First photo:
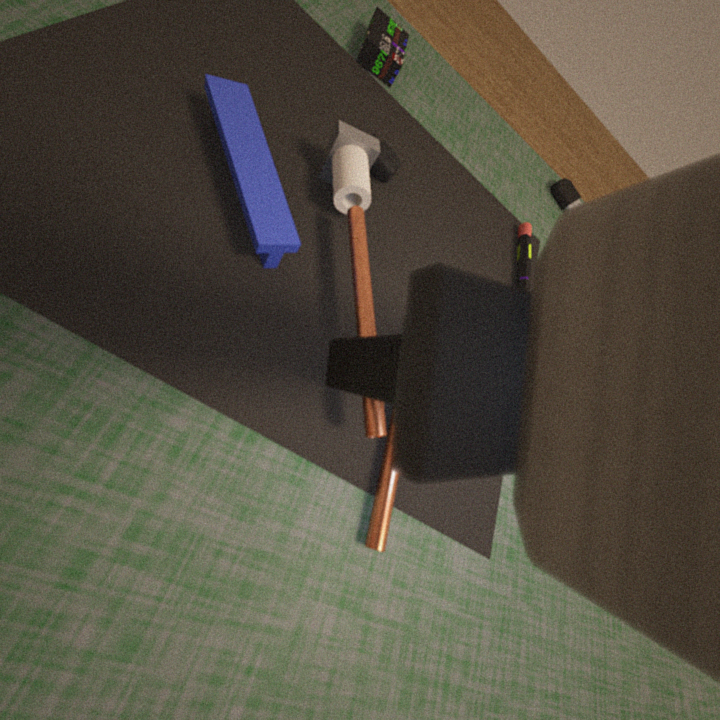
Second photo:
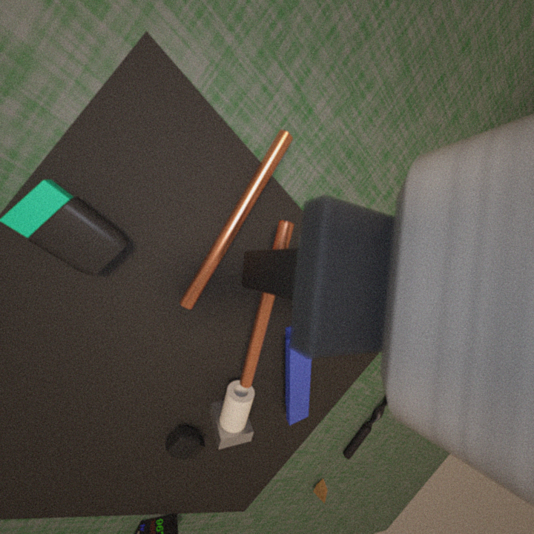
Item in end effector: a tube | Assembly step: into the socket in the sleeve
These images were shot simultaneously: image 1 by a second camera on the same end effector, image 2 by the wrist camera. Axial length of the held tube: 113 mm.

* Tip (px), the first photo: [355, 212]
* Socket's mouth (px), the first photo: [352, 200]
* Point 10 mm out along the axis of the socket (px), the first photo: [353, 216]
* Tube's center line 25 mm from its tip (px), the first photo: [359, 253]
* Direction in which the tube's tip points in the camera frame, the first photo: [-0.08, -0.95, 0.29]
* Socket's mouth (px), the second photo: [241, 391]
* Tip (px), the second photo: [245, 383]
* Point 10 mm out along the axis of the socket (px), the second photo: [244, 379]
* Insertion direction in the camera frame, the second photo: [-0.25, 0.93, 0.27]
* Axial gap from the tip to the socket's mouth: 10 mm
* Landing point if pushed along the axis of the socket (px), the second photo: [242, 394]
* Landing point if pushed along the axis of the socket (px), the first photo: [354, 196]
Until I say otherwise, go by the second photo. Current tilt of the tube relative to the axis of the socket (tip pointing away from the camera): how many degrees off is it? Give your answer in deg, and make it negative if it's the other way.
1
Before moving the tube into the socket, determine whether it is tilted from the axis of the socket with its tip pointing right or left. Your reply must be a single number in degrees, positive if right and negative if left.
1
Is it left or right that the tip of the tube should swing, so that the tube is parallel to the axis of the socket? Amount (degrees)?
1° left
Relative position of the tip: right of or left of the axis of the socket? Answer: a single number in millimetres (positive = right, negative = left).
2
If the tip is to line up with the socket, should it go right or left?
Left
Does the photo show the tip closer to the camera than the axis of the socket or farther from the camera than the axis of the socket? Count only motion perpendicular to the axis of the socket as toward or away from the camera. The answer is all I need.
Closer
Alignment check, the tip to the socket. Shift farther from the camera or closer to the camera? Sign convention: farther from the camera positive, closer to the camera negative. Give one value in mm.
2
